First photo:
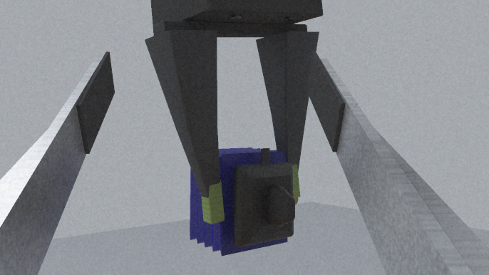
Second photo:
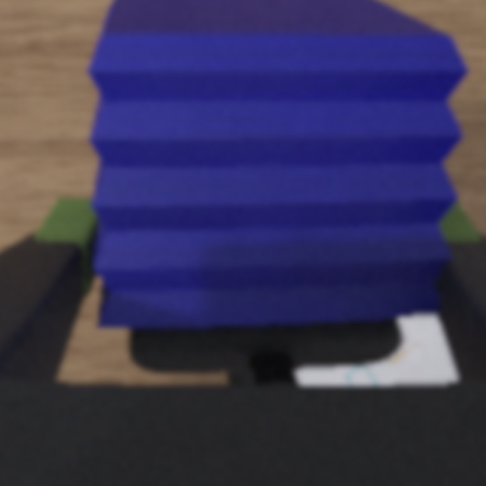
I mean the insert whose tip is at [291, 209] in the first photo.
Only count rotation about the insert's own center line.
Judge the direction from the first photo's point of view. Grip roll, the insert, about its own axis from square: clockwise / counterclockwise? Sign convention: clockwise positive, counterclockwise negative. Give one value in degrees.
7
